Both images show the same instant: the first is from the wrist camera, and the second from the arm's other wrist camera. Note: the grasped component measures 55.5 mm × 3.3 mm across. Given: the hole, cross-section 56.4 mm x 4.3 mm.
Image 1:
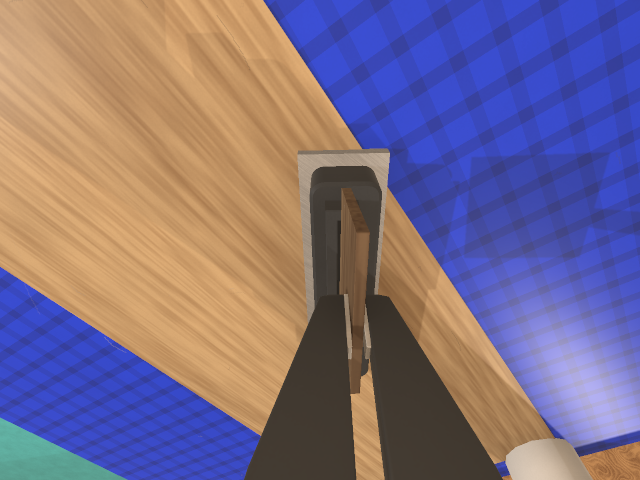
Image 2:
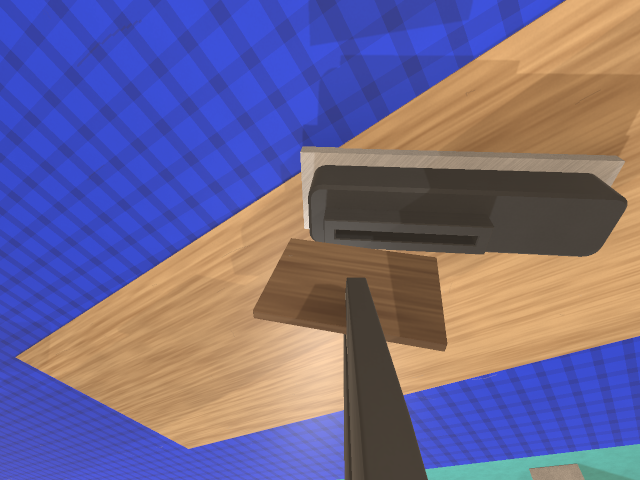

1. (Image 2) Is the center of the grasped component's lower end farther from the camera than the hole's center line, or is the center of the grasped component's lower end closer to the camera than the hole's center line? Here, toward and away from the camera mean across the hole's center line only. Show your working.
Image 2: leading end at (360, 250), hole at (404, 237)
Image 1: leading end at (344, 257), hole at (342, 277)
Let g be the gap along the axis, d the offset away from image 2's camera, and s the offset to the right in image 2
s ≈ -17.4 mm
In image 2 it looks 2.0 mm out along the axis: 0.59 g + 0.8 d + 0.09 s = 2.0
In image 1 it looks 1.5 mm across the axis (right is positive): -1.0 d + 0.09 s = 1.5
Solving: g = 10.2 mm, d = -3.1 mm
Final answer: Closer
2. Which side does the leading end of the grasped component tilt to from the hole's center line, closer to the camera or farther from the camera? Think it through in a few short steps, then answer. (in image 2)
Leading end at (360, 250)
30 mm back along its center line: (349, 306)
If it were straight, that would be at (360, 310)
The difference has a component of 4.1 px closer to the camera
At about 2.24 px/mm, that's 4.1 / 2.24 = 1.8 mm
Its tail end leans asin(1.8 / 30) = 3° that way, so its leading end points farther from the camera
Final answer: Farther
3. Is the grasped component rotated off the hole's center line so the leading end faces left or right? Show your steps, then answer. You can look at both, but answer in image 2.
Leading end at (360, 250)
30 mm back along its center line: (349, 306)
If it were straight, that would be at (360, 310)
The difference has a component of 10.0 px left
At about 3.23 px/mm, that's 10.0 / 3.23 = 3.1 mm
Its tail end leans asin(3.1 / 30) = 6° that way, so its leading end points right
Final answer: Right
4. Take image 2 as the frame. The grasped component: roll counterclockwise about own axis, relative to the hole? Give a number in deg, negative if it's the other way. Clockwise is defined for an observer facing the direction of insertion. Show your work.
Across its leading end, its midline runs from (291, 241) to (435, 260)
Matched to the hole, that would run from (291, 242) to (435, 259)
So it's rolled about 1° clockwise
Final answer: -1
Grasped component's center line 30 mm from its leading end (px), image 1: (354, 302)
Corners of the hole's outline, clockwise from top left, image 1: (337, 221), (348, 221), (345, 323), (337, 323)
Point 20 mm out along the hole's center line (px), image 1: (344, 308)
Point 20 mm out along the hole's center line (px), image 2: (410, 270)
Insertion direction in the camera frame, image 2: [0.09, -0.60, 0.80]
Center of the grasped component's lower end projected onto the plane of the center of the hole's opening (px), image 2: (360, 235)
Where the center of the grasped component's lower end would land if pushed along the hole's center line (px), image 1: (343, 243)
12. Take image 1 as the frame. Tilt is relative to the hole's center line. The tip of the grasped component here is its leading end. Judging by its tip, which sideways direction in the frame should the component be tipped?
Right
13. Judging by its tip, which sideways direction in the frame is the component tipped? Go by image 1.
Left
